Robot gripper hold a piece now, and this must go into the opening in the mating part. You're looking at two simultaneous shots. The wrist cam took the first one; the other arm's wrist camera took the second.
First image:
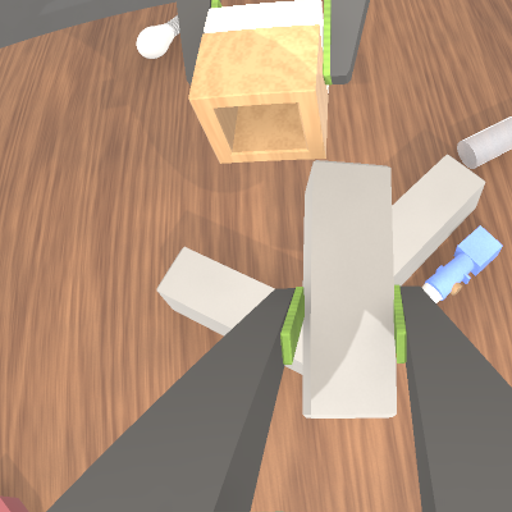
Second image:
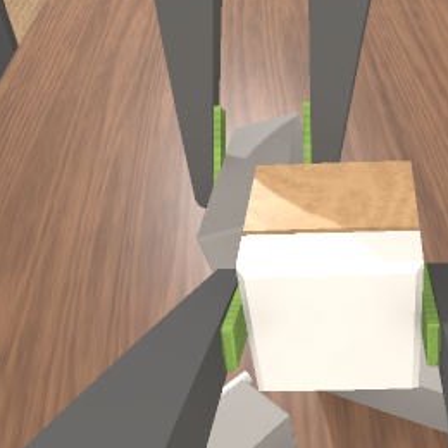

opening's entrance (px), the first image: (261, 130)
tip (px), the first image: (345, 177)
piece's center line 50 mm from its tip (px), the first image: (346, 329)
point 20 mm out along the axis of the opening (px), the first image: (256, 187)
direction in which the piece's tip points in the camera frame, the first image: [-0.02, -0.98, 0.21]
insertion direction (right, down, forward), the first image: [-0.02, -0.96, 0.28]
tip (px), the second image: (250, 265)
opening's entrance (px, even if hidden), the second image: (336, 224)
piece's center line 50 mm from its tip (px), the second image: (268, 181)
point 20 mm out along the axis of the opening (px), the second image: (338, 181)
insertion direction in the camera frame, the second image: [0.02, 0.67, -0.74]
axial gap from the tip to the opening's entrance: 7.3 mm
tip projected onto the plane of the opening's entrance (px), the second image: (248, 282)
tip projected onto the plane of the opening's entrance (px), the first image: (345, 158)
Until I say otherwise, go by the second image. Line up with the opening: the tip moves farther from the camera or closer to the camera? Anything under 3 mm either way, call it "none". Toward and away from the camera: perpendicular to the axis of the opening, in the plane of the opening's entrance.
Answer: closer
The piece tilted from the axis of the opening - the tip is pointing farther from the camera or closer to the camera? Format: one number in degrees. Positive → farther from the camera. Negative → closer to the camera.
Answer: -5
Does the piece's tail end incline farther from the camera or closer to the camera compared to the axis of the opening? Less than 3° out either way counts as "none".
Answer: farther
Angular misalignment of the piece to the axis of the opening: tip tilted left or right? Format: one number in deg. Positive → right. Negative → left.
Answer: -1
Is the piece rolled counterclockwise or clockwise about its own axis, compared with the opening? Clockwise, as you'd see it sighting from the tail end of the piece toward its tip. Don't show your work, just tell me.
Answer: clockwise
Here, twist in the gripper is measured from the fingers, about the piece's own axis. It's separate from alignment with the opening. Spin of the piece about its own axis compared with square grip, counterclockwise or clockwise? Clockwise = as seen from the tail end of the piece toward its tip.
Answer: clockwise
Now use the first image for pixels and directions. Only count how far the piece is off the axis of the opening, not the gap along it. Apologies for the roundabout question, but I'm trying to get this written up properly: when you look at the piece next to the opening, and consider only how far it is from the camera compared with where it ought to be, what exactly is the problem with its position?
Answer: It's too far from the camera
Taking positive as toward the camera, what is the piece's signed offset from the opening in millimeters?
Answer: -14.4 mm
